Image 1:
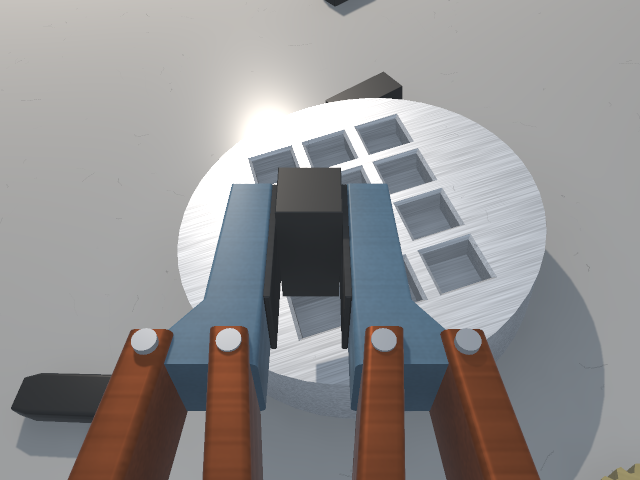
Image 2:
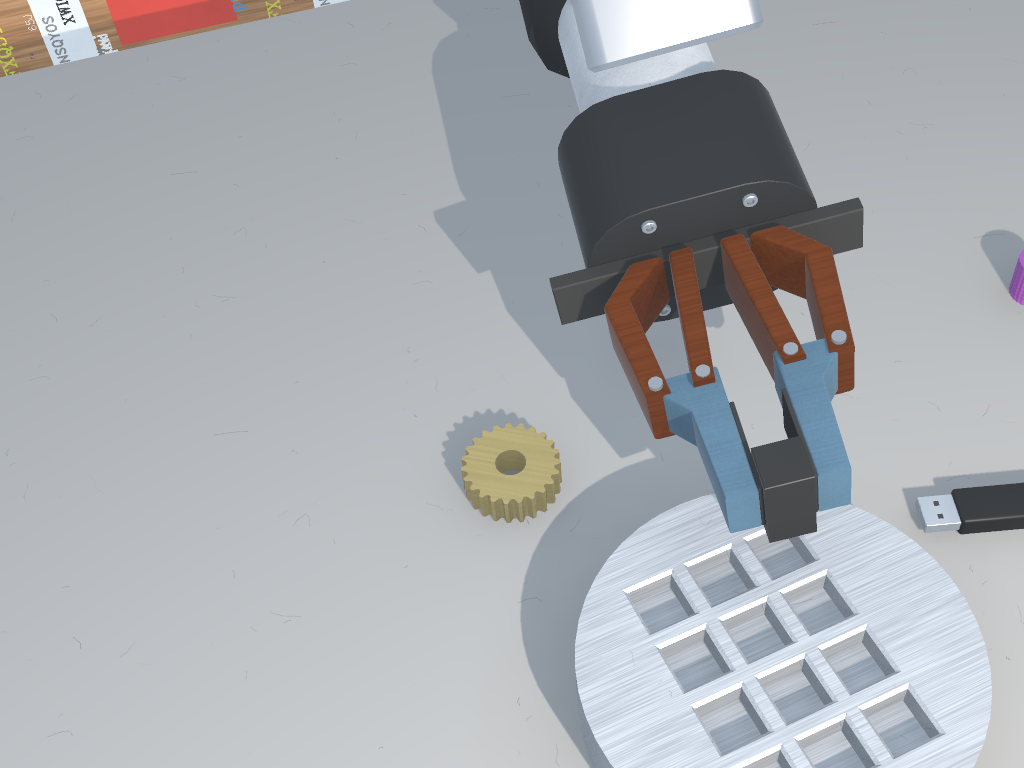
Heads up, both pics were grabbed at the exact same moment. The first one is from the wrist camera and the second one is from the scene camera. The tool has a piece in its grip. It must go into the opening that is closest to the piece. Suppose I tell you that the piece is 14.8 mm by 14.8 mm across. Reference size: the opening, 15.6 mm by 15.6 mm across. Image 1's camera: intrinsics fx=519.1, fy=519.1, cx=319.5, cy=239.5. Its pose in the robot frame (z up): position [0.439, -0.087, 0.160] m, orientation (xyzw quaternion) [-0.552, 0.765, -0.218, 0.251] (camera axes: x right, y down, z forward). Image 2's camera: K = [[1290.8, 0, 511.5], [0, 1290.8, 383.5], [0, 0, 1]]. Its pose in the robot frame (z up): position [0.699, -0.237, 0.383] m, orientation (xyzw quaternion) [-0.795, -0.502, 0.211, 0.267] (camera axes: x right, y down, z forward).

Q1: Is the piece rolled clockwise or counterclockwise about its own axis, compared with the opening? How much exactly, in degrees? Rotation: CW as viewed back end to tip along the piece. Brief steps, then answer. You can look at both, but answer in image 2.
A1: Across its tip, its midline runs from (762, 523) to (809, 511)
Matched to the opening, that would run from (765, 528) to (807, 506)
So it's rolled about 15° clockwise
=> 15° clockwise
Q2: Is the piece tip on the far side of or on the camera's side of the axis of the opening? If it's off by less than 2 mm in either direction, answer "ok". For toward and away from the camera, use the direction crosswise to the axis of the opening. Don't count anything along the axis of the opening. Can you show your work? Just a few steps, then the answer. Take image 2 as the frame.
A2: Image 2: tip at (786, 517), opening at (781, 548)
Image 1: tip at (311, 274), opening at (320, 306)
Let g be the gap along the axis, d the offset away from image 2's camera, and s the offset to the right in image 2
s ≈ -0.1 mm
In image 2 it looks 9.7 mm out along the axis: 0.54 g + 0.84 d = 9.7
In image 1 it looks 9.0 mm out along the axis: 0.53 g - 0.67 d + 0.52 s = 9.0
Solving: g = 17.5 mm, d = 0.3 mm
=> ok
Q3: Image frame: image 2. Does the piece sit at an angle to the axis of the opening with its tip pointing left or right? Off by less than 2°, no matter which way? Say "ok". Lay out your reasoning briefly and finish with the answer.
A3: Tip at (786, 517)
30 mm back along its center line: (782, 466)
If it were straight, that would be at (796, 459)
The difference has a component of 12.1 px left
At about 3.52 px/mm, that's 12.1 / 3.52 = 3.4 mm
Its back end leans asin(3.4 / 30) = 7° that way, so its tip points right
=> right
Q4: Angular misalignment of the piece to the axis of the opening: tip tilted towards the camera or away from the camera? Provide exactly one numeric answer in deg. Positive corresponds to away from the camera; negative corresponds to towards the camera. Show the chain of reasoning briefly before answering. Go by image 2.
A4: If it were straight, the piece would be seen about 34° from end-on
It's seen about 29° from end-on
Its back end leans 34 - 29 = 5° towards the camera, so its tip points away from the camera
=> 5
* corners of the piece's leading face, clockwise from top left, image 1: (285, 253), (337, 253), (338, 297), (282, 297)
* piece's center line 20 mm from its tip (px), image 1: (310, 225)
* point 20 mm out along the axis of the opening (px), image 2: (787, 513)
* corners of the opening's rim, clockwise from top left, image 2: (747, 539), (789, 521), (815, 557), (773, 576)
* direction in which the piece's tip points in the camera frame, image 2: [0.20, 0.57, 0.79]
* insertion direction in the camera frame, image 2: [0.07, 0.64, 0.77]
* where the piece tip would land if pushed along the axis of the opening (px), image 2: (781, 548)
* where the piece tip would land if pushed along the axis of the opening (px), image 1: (320, 307)
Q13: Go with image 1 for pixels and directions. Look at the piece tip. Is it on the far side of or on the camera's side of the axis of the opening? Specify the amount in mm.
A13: 0.2 mm to the camera's side
